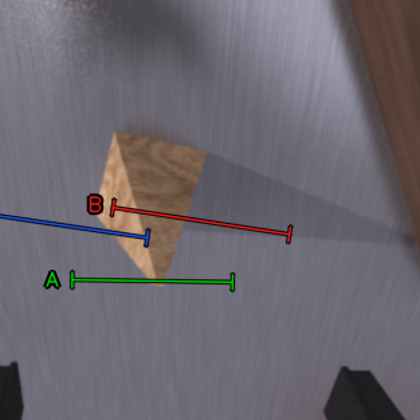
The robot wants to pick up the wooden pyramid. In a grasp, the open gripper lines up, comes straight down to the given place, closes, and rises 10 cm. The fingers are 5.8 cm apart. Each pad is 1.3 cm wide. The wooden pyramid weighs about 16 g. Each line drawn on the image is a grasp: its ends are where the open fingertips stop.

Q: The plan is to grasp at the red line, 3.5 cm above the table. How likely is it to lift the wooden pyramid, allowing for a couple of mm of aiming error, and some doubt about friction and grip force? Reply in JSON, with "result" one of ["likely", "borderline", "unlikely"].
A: {"result": "likely"}
